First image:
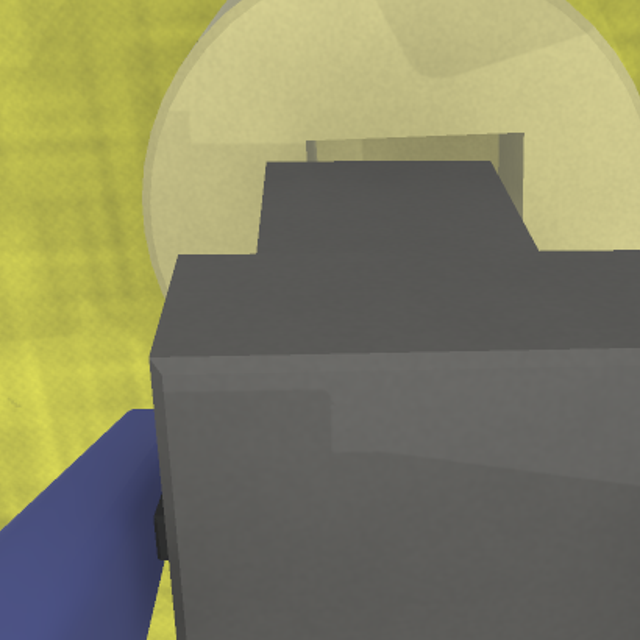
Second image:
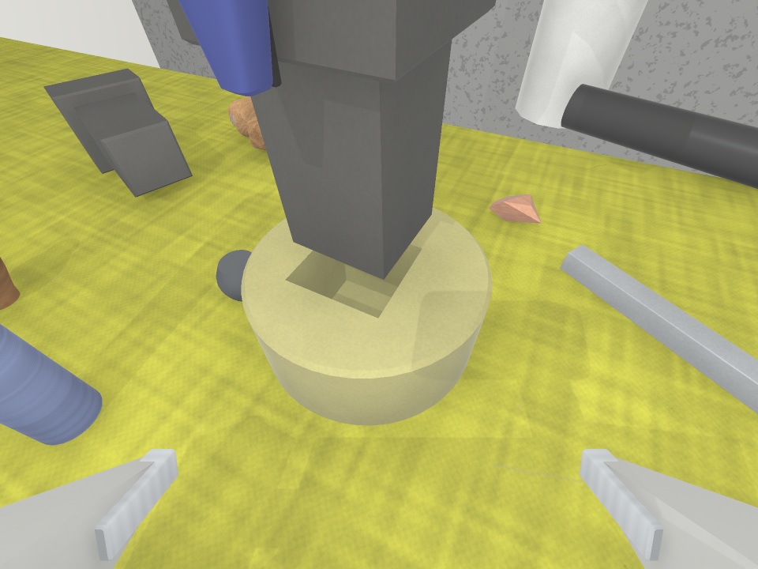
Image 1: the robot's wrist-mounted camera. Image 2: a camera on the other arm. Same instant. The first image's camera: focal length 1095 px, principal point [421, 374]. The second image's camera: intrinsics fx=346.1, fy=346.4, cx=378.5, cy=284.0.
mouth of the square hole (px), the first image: [418, 240]
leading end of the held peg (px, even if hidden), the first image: [378, 263]
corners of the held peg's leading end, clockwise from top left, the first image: [275, 167], [480, 166], [471, 349], [282, 353]
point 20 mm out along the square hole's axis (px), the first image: [425, 290]
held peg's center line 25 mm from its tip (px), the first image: [390, 335]
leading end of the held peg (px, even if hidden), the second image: [364, 230]
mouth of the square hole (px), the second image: [356, 263]
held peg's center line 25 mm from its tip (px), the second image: [359, 156]
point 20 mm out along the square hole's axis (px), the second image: [352, 212]
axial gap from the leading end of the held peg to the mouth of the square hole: 9 mm
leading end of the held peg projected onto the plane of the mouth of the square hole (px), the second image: [365, 251]
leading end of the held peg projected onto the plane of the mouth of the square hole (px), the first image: [377, 242]
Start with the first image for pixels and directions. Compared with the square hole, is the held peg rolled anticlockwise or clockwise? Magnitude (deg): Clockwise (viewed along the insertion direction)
3 degrees clockwise
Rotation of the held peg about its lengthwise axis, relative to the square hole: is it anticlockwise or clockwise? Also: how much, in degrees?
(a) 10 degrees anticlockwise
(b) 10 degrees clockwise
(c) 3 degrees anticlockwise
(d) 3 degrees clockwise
d
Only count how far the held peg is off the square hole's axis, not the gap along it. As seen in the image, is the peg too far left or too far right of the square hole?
Too far left
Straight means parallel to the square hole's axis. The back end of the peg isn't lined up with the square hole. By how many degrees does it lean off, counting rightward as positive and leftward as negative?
+2°
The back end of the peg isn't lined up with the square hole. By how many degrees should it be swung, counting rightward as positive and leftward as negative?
-2°
